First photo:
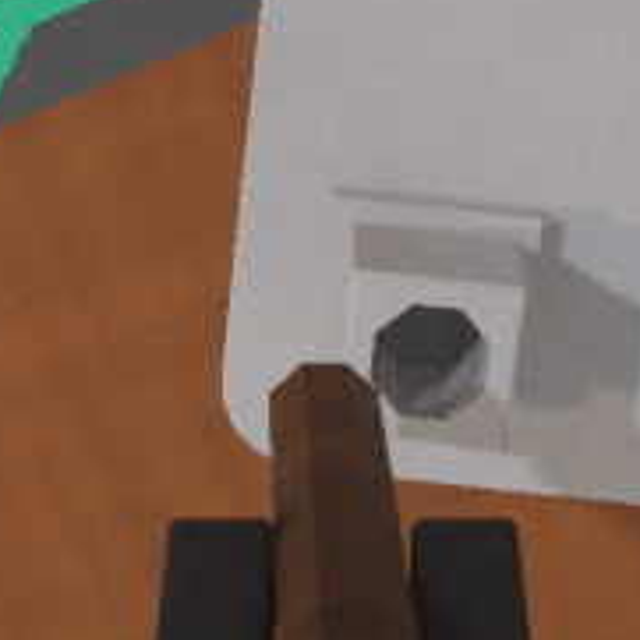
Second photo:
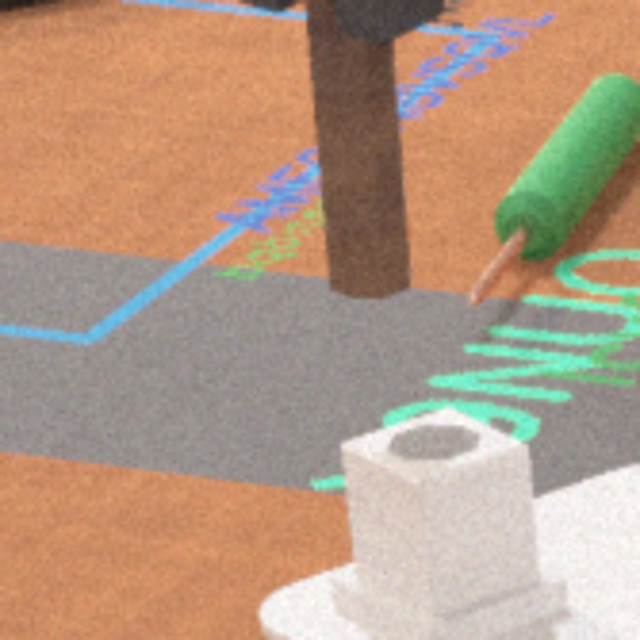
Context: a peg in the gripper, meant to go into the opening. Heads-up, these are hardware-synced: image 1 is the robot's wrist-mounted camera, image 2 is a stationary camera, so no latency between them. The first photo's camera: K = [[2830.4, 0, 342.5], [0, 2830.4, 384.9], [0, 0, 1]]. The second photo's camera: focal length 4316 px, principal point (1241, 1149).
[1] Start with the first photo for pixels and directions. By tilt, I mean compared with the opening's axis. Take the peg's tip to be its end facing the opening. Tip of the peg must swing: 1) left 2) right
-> 2
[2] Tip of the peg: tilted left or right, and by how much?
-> Left by 2°
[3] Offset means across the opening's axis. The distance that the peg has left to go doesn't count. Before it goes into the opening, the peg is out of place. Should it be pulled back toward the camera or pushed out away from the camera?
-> Pushed out
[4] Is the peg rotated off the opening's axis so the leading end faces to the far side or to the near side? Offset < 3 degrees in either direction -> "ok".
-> ok
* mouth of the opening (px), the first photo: (430, 362)
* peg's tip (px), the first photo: (324, 413)
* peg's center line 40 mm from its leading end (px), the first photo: (343, 615)
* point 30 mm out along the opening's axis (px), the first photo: (442, 488)
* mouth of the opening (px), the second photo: (434, 442)
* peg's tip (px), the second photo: (370, 283)
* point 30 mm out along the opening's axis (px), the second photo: (406, 167)
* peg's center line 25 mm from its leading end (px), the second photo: (352, 51)
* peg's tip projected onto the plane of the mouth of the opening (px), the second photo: (385, 420)
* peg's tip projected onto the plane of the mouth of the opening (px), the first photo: (325, 354)
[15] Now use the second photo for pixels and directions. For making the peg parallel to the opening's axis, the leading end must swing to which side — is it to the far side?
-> no
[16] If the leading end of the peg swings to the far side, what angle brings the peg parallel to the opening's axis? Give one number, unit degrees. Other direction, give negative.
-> -2
